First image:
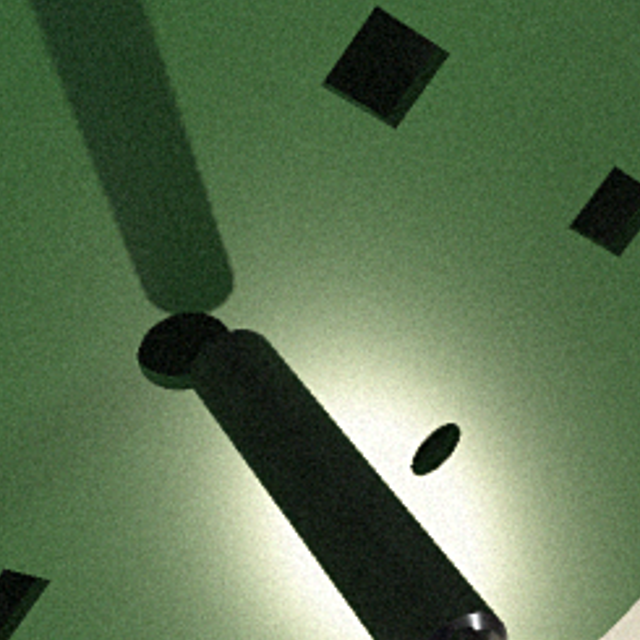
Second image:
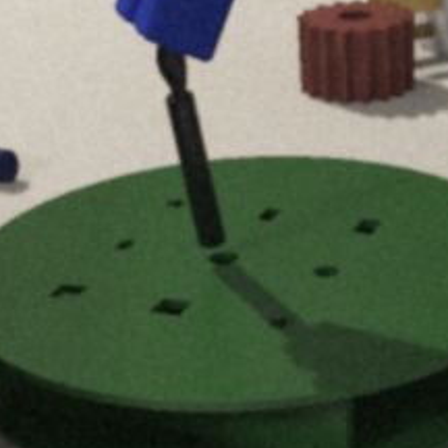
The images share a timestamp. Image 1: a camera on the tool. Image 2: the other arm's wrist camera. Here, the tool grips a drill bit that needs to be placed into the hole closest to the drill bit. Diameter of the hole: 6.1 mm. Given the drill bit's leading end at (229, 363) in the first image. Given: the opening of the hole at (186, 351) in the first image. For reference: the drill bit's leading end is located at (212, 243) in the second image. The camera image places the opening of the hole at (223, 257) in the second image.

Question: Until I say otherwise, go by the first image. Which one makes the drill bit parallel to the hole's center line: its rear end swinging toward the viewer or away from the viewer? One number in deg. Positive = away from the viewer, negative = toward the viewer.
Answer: 0

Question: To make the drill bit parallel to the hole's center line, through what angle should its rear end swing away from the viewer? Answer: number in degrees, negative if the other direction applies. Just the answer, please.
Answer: 0

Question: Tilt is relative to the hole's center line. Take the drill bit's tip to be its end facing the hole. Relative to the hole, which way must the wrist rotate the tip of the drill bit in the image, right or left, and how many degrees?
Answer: Right, 8 degrees

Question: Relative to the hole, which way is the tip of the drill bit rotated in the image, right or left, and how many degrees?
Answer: Left, 8 degrees
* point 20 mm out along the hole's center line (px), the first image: (267, 548)
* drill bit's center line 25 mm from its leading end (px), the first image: (412, 599)
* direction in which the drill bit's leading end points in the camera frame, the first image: [-0.57, -0.46, 0.68]
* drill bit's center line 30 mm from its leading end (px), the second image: (179, 96)
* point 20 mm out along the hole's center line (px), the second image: (214, 159)
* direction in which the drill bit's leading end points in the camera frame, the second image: [0.15, 0.78, 0.61]
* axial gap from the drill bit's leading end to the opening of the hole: 4 mm
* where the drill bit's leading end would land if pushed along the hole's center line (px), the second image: (214, 261)
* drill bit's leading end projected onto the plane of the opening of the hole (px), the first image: (215, 332)

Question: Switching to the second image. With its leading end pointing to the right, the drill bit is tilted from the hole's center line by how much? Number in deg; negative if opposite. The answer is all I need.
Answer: 7
